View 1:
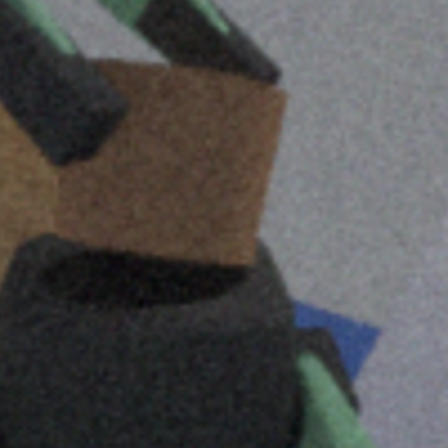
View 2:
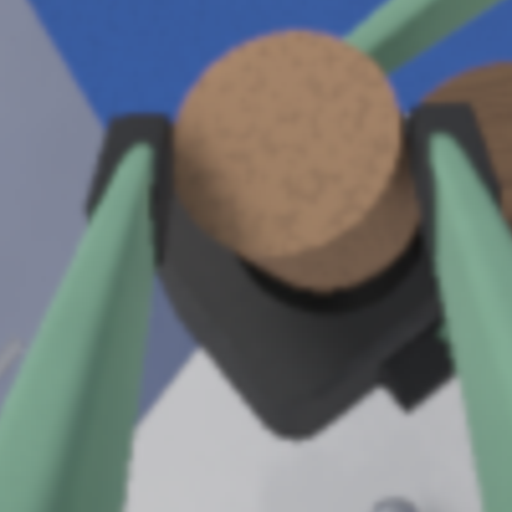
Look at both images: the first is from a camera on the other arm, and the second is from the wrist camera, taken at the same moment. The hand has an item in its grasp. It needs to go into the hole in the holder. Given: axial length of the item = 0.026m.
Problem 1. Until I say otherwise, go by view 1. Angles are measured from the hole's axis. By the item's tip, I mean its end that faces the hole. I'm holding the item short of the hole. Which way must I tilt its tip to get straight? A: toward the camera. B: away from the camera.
B

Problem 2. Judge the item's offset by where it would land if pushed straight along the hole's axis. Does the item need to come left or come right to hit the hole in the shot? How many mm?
Left, 2 mm

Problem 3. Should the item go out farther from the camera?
Yes

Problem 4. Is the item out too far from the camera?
No

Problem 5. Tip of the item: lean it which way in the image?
Right
